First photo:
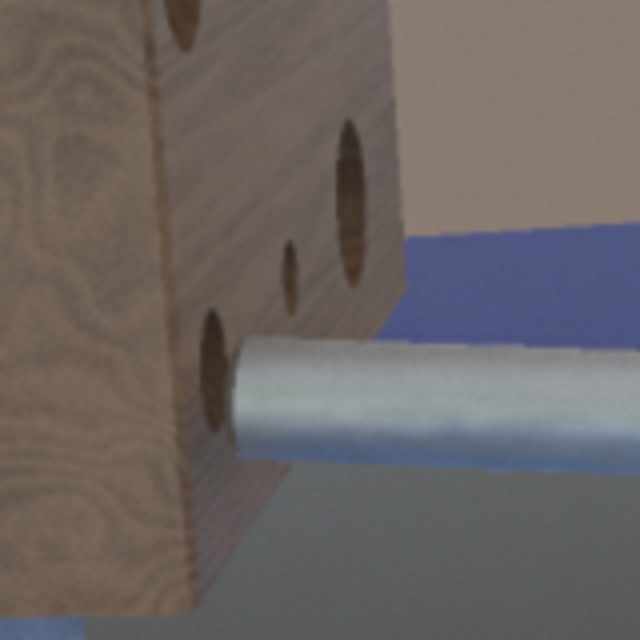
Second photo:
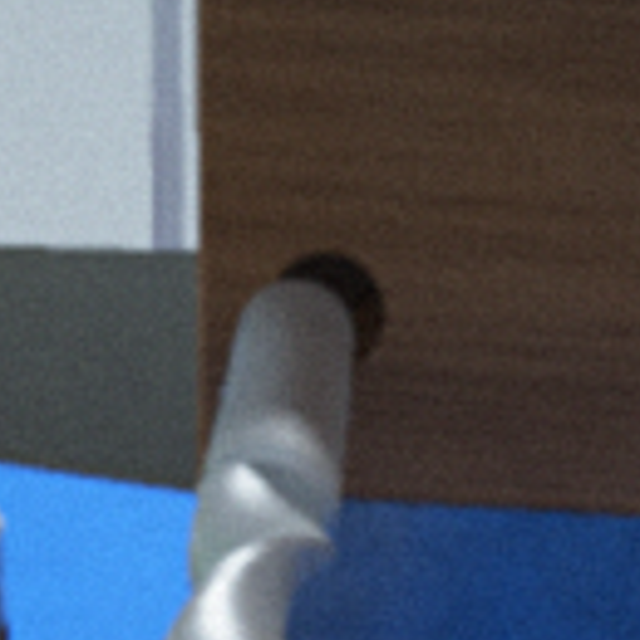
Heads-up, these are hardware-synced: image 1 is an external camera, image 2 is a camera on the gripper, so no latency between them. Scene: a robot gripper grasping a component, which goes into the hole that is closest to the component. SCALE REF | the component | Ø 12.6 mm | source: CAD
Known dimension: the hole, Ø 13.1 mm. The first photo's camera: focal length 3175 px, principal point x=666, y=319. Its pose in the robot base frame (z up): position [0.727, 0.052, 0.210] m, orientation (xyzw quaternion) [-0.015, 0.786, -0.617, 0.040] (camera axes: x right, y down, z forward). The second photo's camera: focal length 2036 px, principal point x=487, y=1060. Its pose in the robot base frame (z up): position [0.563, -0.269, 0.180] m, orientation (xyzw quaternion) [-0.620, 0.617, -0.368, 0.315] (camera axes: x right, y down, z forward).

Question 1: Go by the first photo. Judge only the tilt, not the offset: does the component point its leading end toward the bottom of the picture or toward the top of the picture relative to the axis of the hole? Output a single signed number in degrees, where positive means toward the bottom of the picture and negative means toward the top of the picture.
-3.4
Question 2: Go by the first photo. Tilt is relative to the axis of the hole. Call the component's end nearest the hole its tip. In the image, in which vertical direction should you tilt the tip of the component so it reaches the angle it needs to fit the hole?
Down
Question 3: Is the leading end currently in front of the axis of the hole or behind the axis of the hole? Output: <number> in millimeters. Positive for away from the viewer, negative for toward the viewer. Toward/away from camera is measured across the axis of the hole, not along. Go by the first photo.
-2.6
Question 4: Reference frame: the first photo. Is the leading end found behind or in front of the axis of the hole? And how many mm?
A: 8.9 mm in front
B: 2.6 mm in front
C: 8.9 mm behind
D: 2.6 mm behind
B
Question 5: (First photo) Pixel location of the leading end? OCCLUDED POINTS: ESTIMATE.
x=234, y=397
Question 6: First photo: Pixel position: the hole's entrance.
x=214, y=371
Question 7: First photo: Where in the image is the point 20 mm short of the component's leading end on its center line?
x=427, y=405
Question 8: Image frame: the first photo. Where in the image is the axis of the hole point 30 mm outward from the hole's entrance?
x=500, y=364
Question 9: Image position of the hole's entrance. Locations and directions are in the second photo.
x=327, y=312
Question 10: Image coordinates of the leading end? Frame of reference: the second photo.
x=297, y=335
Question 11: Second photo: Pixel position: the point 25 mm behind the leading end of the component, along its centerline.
x=285, y=407
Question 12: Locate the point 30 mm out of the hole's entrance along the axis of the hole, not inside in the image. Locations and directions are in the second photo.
x=317, y=378
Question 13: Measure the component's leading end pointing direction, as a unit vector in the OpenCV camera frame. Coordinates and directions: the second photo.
[-0.03, -0.58, 0.81]
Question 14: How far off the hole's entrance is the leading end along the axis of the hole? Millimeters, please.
2.7 mm
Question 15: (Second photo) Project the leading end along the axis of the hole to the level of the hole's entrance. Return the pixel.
x=298, y=329
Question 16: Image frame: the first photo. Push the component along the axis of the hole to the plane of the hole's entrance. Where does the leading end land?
x=209, y=398
